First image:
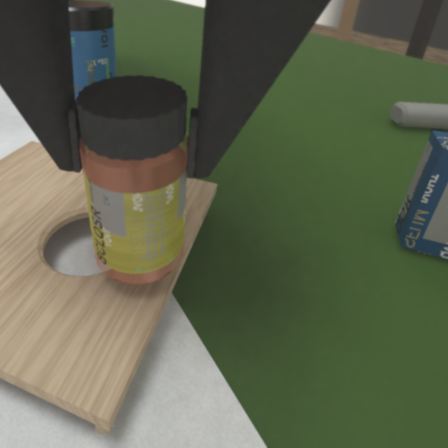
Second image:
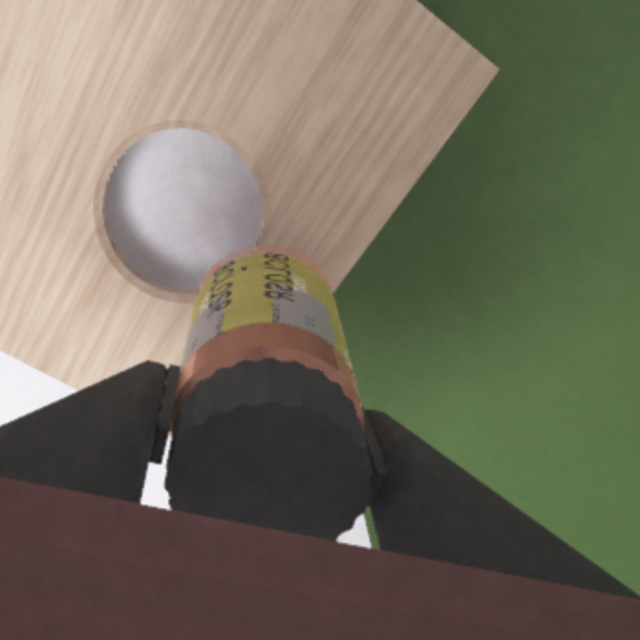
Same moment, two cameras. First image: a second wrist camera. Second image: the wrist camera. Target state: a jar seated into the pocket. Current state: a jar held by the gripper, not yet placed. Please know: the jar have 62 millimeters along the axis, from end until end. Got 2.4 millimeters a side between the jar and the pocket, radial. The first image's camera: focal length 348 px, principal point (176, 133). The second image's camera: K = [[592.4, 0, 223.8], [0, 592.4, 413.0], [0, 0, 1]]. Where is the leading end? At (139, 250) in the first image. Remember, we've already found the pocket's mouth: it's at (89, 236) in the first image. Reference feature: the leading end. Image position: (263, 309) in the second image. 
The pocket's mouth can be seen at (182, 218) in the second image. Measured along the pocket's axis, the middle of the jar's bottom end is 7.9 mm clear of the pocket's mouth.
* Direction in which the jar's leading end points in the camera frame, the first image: [-0.02, 0.87, 0.50]
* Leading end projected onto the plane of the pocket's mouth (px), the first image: (139, 266)
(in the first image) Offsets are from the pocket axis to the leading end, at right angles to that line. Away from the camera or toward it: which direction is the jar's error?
Toward the camera.
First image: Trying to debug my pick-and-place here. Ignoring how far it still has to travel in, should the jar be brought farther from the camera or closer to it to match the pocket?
Farther
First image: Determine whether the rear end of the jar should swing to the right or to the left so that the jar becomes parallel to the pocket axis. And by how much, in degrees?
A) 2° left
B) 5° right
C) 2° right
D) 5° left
C
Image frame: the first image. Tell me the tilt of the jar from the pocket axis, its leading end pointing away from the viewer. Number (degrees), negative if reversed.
4
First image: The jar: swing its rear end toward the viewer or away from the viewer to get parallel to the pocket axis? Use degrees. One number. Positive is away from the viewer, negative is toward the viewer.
4
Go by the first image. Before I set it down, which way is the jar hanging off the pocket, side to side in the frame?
Right
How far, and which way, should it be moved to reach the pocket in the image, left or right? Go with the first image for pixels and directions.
19.1 mm left
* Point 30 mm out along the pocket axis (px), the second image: (170, 256)
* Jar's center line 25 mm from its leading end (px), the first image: (137, 197)
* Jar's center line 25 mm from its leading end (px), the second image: (264, 362)
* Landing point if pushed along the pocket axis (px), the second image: (262, 297)
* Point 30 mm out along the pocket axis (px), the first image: (84, 175)
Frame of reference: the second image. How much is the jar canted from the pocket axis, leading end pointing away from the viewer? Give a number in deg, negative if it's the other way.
-4
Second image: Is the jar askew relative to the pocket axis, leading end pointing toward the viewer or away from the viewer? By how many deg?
Toward, 4°
